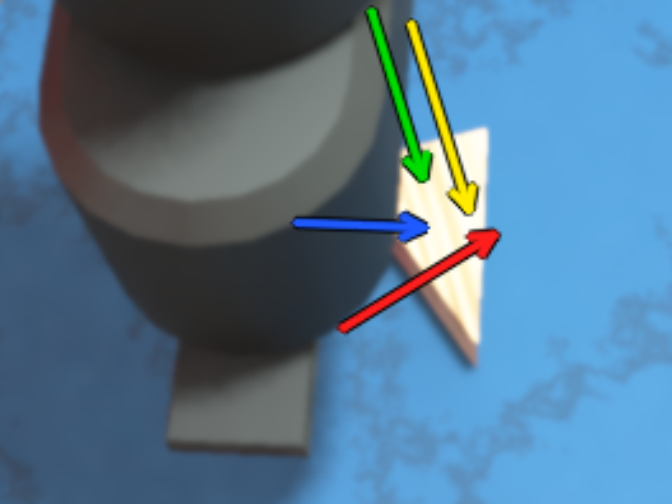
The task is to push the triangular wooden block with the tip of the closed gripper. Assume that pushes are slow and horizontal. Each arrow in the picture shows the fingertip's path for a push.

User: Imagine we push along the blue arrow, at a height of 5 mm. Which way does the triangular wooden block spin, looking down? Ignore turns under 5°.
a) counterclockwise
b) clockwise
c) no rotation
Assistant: b
